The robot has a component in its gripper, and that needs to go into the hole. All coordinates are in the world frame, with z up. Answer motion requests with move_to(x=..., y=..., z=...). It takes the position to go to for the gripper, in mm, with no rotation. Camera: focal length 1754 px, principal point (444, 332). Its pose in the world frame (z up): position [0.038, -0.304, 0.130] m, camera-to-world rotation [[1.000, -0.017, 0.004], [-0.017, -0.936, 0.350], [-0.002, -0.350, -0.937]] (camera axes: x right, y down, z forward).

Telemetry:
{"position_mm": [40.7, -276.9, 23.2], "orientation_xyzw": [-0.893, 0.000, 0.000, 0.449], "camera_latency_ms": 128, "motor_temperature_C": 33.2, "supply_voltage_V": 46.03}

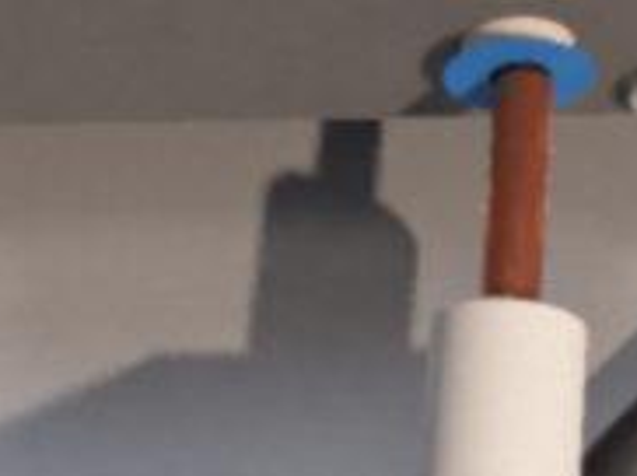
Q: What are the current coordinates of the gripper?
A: [40.7, -276.9, 23.2]
